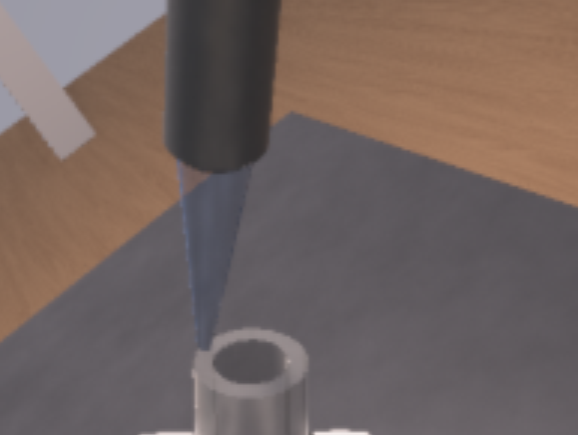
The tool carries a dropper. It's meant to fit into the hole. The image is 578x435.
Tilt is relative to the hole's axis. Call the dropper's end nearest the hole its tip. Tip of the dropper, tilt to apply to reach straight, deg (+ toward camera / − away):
10°
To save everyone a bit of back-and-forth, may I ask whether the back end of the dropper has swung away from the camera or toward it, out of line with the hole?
Toward
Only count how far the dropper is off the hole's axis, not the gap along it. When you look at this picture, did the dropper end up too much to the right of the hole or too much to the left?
left
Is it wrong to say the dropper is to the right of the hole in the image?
Yes
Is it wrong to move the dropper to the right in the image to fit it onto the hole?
No
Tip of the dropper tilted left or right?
Left
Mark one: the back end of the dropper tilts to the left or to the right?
right
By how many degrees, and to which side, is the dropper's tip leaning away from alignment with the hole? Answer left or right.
5 degrees, left
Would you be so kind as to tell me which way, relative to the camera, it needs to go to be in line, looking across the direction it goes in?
Toward the camera
